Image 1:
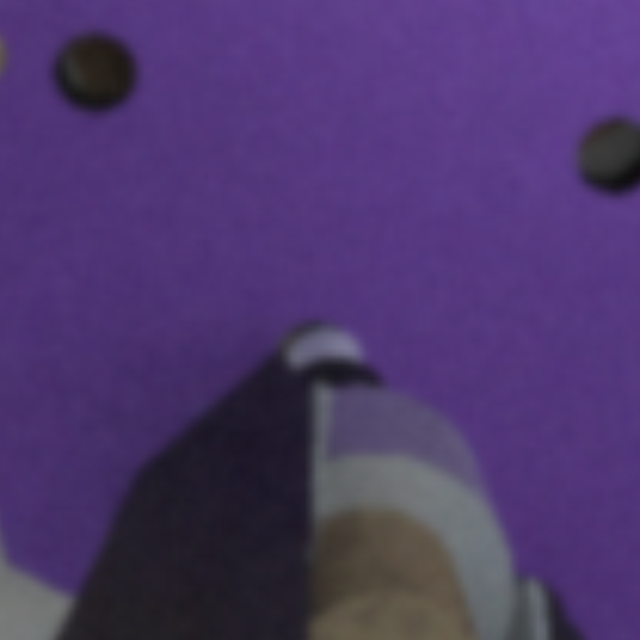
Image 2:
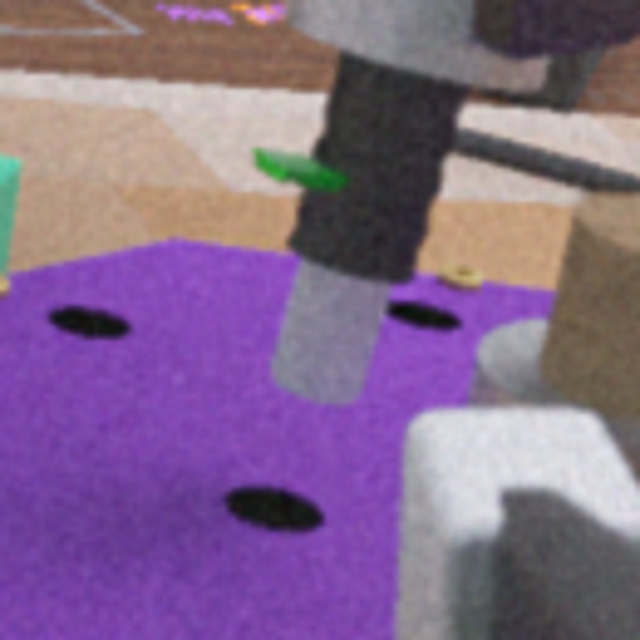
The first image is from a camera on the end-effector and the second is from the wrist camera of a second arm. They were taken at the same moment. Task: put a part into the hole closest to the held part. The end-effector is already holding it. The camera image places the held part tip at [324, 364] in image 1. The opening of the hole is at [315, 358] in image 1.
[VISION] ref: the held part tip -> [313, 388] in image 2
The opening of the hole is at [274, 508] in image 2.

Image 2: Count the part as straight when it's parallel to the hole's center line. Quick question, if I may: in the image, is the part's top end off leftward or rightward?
It is off 4° rightward.
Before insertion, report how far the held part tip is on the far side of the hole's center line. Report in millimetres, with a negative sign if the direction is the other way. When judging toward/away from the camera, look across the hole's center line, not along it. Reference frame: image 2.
5
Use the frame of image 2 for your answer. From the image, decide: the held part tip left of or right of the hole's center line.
Right
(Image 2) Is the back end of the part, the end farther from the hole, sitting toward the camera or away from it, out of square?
Away from it
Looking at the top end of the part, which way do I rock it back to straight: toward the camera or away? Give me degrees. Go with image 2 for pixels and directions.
Toward the camera, 5°
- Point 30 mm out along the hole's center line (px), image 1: [311, 502]
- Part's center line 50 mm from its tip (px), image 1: [368, 623]
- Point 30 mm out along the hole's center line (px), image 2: [332, 215]
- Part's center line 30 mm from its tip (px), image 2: [399, 90]
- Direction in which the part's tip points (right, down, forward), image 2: [-0.24, 0.94, 0.26]
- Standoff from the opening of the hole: 11 mm
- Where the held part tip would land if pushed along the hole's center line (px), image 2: [292, 490]
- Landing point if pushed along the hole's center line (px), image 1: [325, 320]
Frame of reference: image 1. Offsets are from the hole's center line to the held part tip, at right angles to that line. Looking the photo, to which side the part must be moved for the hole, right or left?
Left
